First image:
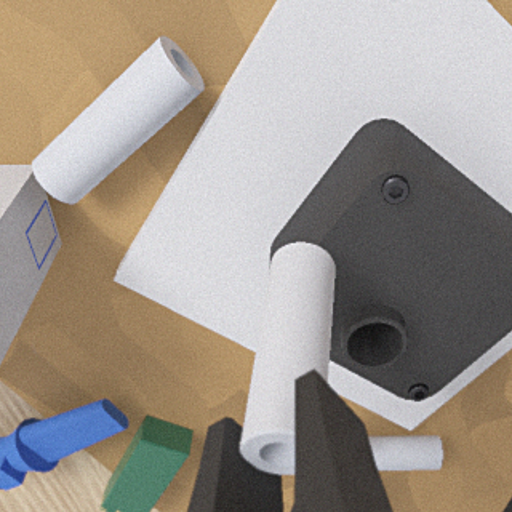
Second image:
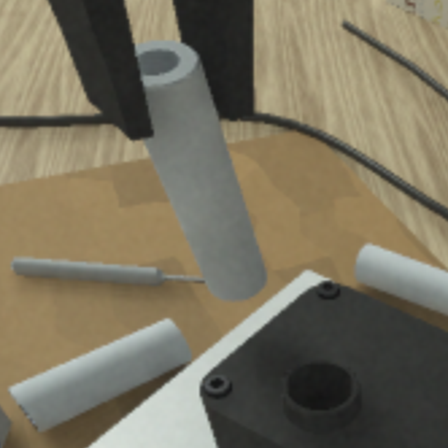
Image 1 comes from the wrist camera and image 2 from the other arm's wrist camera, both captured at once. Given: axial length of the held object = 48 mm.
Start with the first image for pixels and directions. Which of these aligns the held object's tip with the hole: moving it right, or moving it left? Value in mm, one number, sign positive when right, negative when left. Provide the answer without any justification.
15.1
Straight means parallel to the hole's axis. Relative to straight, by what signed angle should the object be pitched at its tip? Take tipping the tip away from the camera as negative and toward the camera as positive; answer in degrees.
-7°
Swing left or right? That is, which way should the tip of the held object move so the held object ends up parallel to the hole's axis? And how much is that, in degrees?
left, 7 degrees
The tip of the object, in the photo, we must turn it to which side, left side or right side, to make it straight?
left
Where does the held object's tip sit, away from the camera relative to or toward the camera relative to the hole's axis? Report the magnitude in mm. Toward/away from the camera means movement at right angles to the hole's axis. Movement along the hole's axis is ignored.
toward, 30.6 mm
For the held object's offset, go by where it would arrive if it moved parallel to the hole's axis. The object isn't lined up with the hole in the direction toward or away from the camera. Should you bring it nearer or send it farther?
Farther
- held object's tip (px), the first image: (303, 268)
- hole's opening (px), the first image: (375, 345)
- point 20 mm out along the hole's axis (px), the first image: (383, 399)
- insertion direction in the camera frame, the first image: [-0.05, -0.70, 0.72]
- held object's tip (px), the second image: (237, 279)
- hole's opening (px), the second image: (320, 385)
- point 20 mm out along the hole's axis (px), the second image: (314, 314)
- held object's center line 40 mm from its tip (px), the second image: (173, 109)
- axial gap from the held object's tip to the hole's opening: 7.1 mm
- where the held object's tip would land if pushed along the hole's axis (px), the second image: (242, 303)
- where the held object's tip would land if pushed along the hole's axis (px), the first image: (302, 251)
